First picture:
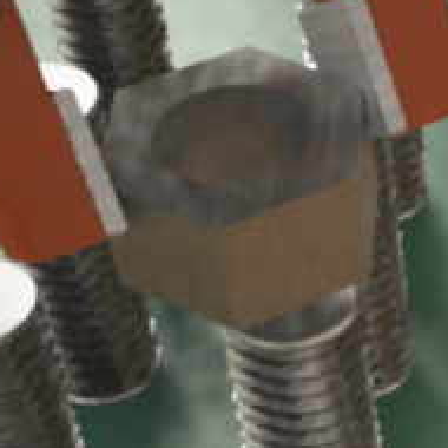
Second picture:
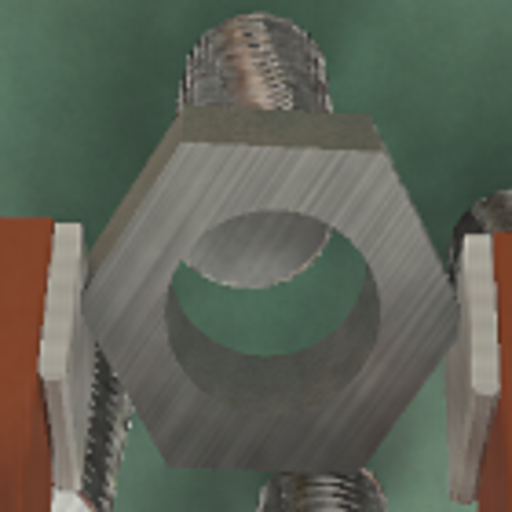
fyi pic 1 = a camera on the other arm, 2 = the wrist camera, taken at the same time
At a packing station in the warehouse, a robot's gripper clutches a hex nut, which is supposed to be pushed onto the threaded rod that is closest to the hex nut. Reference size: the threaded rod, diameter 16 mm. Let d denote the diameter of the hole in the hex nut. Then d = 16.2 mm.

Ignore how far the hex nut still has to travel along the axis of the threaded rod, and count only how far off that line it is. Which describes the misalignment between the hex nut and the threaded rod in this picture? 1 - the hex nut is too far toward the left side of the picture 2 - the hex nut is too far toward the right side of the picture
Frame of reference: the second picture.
2
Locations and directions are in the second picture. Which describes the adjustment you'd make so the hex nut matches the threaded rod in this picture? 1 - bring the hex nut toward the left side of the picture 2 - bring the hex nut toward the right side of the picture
1
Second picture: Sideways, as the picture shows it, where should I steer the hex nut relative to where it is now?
Further left
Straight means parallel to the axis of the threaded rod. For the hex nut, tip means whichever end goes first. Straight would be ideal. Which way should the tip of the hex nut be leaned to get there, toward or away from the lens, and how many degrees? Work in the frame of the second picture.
Toward the lens, 2°
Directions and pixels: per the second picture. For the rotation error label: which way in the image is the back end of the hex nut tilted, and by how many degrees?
Right, 2°
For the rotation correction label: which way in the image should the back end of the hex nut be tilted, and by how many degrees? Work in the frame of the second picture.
Left, 2°
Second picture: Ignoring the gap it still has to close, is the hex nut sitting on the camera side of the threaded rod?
No
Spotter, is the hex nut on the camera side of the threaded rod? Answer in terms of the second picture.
No
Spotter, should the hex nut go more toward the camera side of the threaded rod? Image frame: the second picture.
Yes
